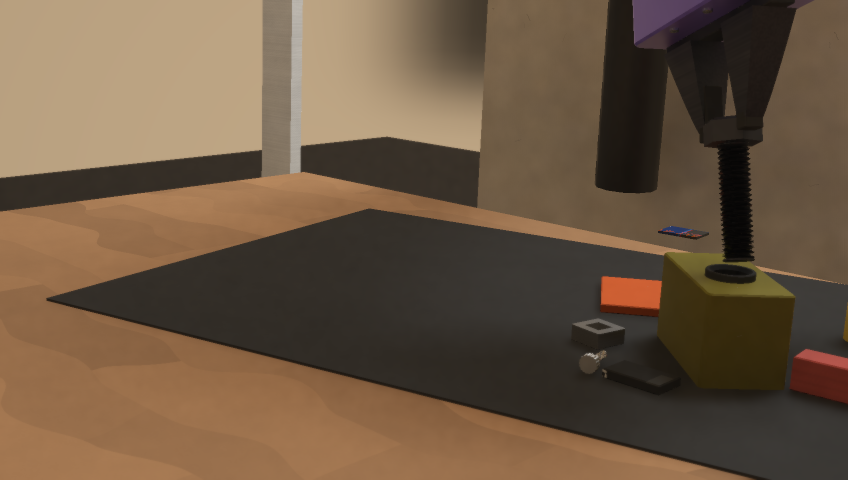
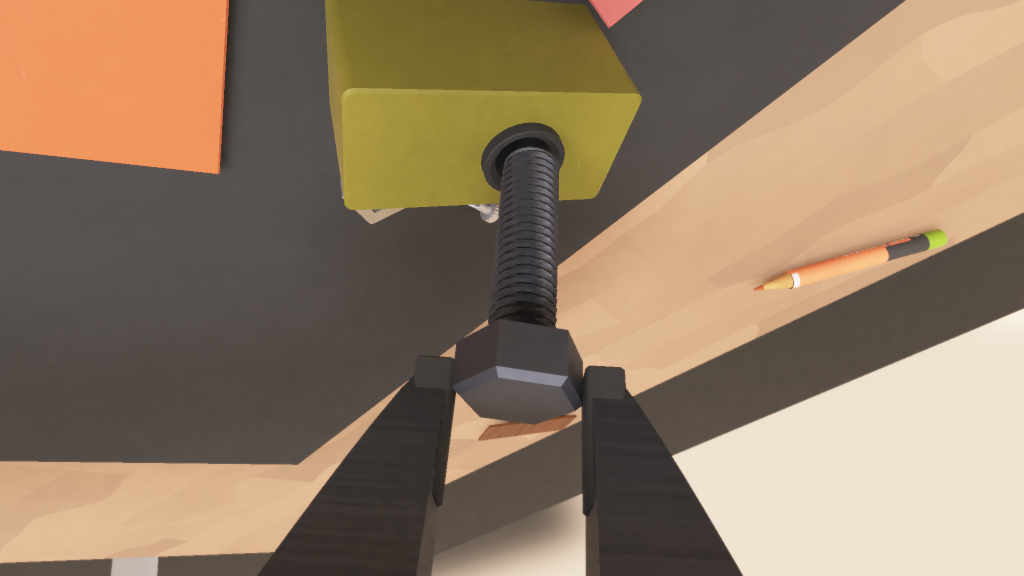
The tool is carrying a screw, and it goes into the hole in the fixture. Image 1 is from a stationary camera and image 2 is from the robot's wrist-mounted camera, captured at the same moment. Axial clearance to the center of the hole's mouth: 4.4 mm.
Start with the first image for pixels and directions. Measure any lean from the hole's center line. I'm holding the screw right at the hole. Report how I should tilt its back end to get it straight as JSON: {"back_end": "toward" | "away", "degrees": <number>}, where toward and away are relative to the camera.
{"back_end": "toward", "degrees": 17}

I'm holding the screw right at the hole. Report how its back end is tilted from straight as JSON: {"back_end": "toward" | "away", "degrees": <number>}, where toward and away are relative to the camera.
{"back_end": "away", "degrees": 17}

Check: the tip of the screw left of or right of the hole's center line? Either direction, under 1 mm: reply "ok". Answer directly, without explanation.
Right

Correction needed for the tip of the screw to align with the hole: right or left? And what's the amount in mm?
Left, 3.2 mm

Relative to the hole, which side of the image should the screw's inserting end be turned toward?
Left

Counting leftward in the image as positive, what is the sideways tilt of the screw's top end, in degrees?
8°

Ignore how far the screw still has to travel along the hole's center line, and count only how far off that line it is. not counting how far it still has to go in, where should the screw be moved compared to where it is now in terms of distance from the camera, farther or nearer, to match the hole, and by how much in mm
nearer, 1.5 mm

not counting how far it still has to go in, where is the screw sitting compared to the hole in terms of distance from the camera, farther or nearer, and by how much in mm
farther, 1.5 mm
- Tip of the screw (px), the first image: [738, 261]
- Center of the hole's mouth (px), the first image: [730, 269]
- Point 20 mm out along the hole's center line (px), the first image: [735, 230]
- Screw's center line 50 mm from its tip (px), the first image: [733, 160]
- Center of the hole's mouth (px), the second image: [525, 164]
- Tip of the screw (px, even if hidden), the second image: [531, 166]
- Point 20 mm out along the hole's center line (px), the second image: [545, 216]
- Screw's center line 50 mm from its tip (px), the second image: [522, 319]
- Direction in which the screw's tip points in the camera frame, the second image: [0.06, -0.83, 0.56]
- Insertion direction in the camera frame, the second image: [-0.26, -0.81, 0.52]
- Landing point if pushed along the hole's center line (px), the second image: [526, 155]
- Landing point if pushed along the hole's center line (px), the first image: [737, 270]
